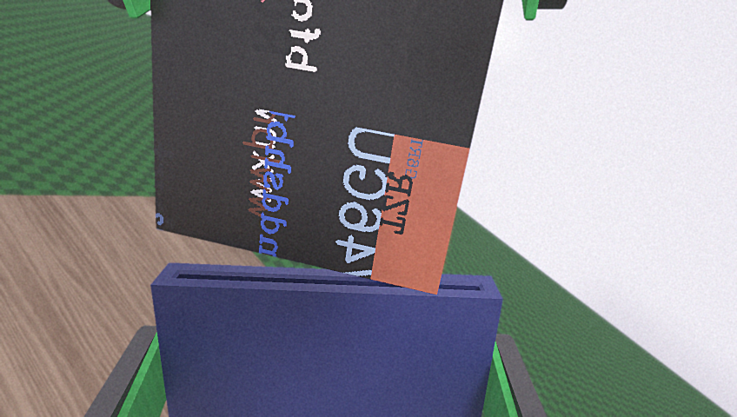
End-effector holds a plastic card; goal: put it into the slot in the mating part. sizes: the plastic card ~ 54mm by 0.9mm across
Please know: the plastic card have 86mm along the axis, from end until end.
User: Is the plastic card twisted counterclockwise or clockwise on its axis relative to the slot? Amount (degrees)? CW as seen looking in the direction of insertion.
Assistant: Clockwise, 12 deg
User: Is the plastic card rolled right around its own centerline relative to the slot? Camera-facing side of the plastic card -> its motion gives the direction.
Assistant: No
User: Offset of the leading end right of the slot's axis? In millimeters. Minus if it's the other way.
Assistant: -7.1
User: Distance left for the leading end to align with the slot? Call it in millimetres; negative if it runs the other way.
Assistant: -7.1
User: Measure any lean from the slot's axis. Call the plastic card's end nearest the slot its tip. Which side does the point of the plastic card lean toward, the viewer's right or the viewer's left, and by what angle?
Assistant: The viewer's left, 5°
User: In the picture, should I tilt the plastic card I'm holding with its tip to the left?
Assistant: No
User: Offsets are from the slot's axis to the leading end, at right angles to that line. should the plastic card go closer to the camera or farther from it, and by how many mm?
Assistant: closer to the camera, 2.6 mm
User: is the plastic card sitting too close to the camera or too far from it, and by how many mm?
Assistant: too far from the camera, 2.6 mm
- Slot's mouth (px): [330, 280]
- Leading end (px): [290, 260]
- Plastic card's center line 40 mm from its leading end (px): [312, 27]
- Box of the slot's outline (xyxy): [177, 271, 479, 289]
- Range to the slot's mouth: 8.6 cm
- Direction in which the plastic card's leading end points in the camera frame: [-0.14, 0.92, 0.36]
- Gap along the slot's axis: 2.8 mm
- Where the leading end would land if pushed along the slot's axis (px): [291, 273]
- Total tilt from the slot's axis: 5 deg
